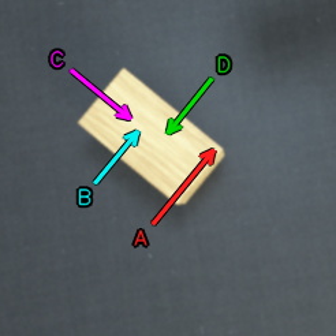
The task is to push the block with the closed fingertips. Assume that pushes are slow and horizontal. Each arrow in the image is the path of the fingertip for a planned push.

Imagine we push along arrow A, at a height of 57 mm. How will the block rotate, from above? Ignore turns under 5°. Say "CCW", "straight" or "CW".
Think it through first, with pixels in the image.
The push goes from [153, 223] to [212, 151].
In the image, it goes mostly up.
The center of mass is at [156, 139]. Projected to the push's height, it's at [152, 137].
The push's line passes right of the center of mass.
Pushing up, right of the center of mass, turns it counterclockwise.
Answer: CCW
